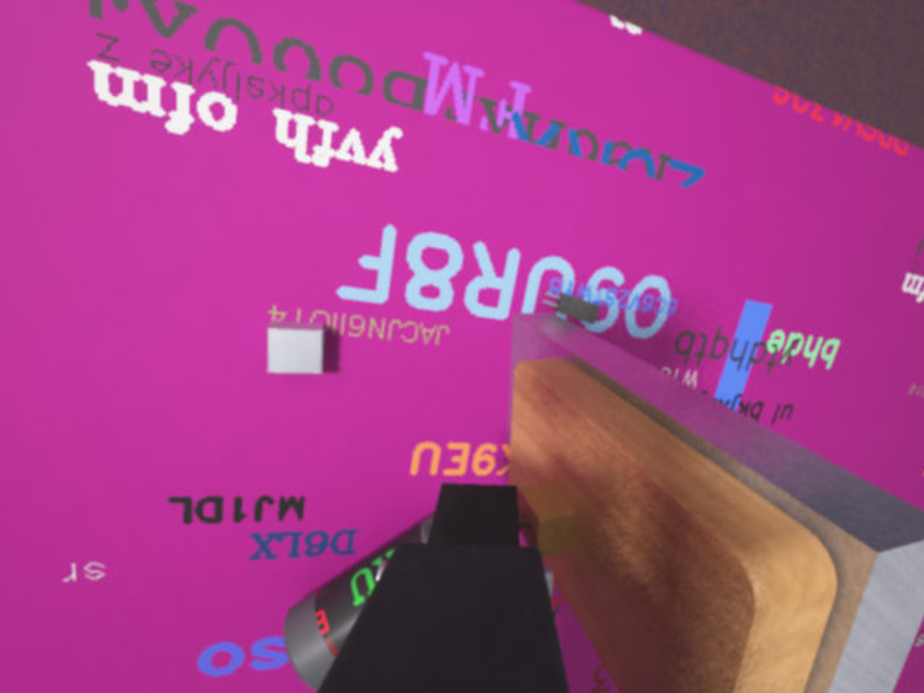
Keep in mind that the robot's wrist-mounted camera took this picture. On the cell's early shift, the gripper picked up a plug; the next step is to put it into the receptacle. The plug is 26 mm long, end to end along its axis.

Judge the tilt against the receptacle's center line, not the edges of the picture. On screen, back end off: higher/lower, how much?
Lower, 3°
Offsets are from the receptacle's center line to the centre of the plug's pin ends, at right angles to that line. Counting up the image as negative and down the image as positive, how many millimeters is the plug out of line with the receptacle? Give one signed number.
-0.6 mm
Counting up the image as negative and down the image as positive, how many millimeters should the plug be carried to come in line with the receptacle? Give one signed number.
+0.6 mm
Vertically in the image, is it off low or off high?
High
